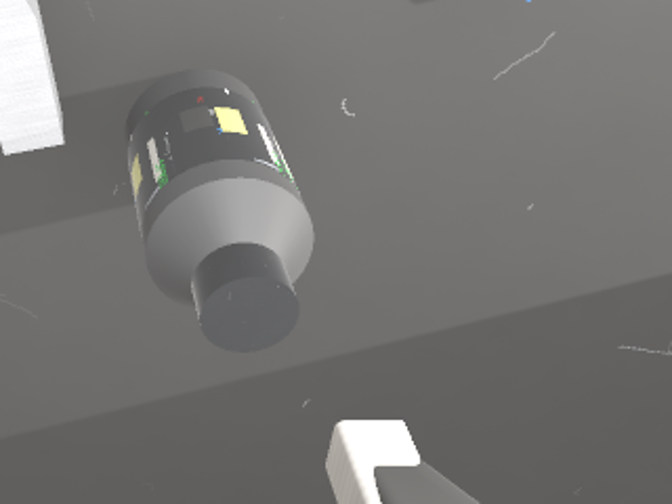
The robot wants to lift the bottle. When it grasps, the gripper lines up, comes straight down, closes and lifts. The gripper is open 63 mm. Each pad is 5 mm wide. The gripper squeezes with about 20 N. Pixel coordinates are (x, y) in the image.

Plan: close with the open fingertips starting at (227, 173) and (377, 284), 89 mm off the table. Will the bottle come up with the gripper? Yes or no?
No
